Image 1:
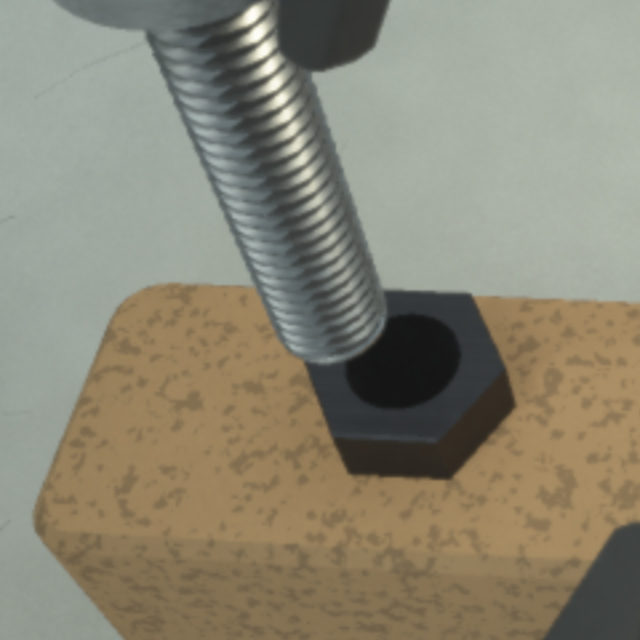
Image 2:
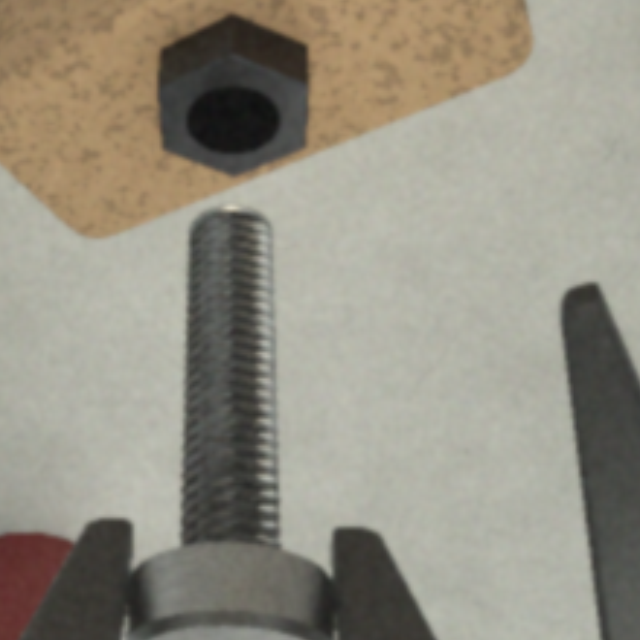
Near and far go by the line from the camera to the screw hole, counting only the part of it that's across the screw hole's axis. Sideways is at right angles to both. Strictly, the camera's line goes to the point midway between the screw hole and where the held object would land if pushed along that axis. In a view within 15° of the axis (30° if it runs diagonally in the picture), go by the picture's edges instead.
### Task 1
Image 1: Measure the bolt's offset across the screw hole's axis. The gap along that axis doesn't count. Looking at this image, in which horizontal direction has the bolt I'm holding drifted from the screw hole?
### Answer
To the left.
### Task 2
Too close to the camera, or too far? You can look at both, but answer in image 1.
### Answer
Too close.
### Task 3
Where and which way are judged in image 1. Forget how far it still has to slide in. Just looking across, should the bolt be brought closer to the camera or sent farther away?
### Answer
farther away
